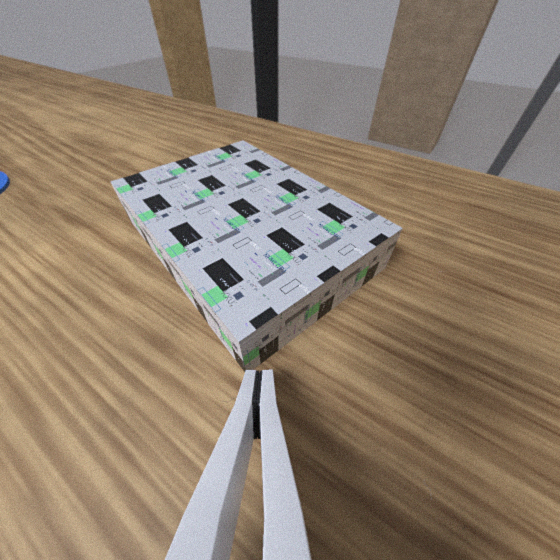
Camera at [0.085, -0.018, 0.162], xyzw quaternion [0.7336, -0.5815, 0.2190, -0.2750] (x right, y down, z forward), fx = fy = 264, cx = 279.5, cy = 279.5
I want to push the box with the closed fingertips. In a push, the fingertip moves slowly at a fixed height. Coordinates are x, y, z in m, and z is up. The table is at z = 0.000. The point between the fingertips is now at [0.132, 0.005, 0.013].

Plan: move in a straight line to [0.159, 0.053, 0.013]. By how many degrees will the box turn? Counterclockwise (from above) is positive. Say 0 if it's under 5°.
-14

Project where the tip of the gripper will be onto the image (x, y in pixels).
[198, 327]
